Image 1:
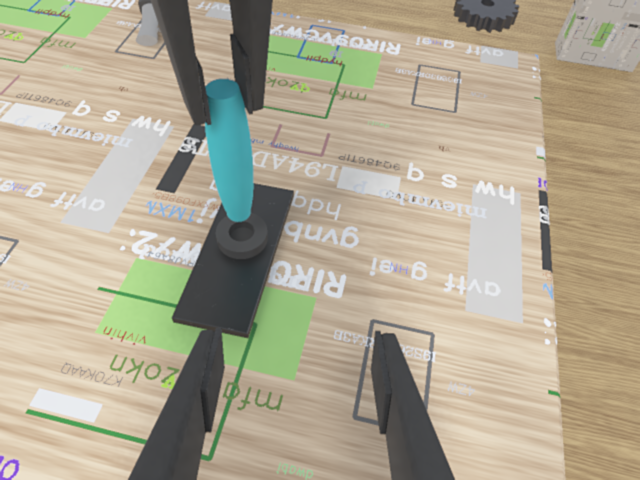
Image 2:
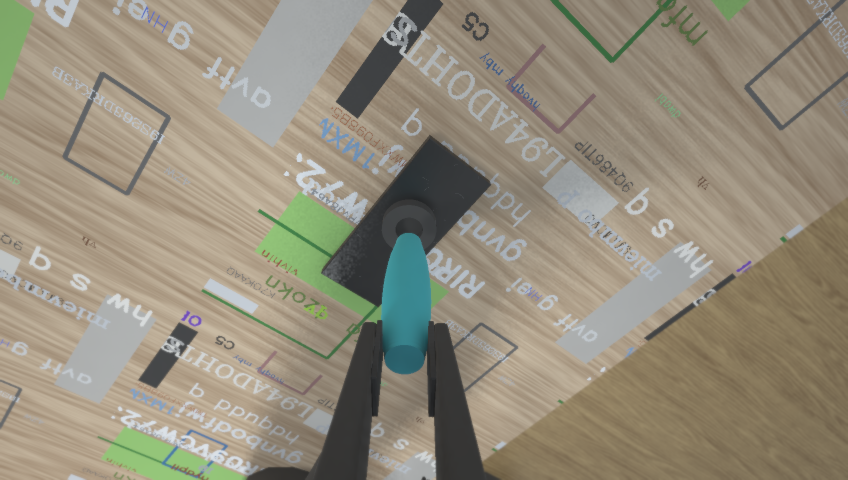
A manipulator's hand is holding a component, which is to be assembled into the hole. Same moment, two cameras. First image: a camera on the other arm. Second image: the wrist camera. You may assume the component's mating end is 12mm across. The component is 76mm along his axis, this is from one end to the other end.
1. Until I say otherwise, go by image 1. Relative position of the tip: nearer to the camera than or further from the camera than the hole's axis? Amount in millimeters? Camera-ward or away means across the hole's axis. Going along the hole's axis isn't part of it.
1 mm further
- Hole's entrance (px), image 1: [241, 231]
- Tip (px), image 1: [238, 213]
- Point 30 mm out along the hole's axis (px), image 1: [236, 193]
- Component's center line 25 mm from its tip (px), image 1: [234, 179]
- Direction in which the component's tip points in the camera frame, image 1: [-0.04, 0.59, 0.80]
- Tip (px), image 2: [408, 243]
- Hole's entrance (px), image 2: [409, 229]
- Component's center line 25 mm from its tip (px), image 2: [407, 273]
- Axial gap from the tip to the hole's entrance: 14 mm
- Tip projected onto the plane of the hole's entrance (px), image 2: [409, 228]
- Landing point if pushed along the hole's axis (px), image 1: [241, 230]
